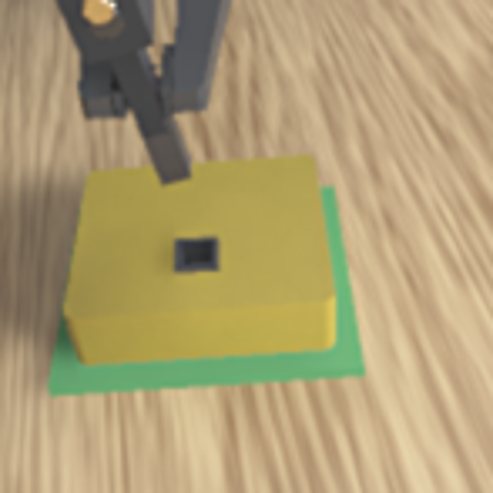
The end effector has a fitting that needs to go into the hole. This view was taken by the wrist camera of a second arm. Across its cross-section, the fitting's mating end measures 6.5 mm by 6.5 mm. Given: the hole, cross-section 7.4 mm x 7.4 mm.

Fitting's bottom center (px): (176, 173)
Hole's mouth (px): (196, 252)
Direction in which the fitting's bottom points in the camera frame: [0.26, 0.71, 0.66]
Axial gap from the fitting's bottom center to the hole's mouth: 23.1 mm
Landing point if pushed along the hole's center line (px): (189, 255)
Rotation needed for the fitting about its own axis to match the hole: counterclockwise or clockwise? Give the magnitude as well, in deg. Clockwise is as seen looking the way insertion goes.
Hard to tell from this view: probably between 14° clockwise and 26° counterclockwise. I'd look again from closer, or from another side.
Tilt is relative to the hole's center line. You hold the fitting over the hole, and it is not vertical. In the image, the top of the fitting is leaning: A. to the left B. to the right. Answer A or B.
A
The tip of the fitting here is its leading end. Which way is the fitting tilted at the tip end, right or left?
Right
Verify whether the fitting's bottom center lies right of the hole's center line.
No
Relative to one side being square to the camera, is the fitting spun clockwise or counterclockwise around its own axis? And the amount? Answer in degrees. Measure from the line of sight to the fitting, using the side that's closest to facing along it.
Hard to tell from this view: probably between 48° clockwise and 8° clockwise. A closer look or another angle would help.
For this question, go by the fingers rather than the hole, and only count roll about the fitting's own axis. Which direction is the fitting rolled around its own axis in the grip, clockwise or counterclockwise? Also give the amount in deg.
Can't tell exactly from this view: probably between 3° clockwise and 38° counterclockwise. I'd look again from closer, or from another side.
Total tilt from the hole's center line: 11°
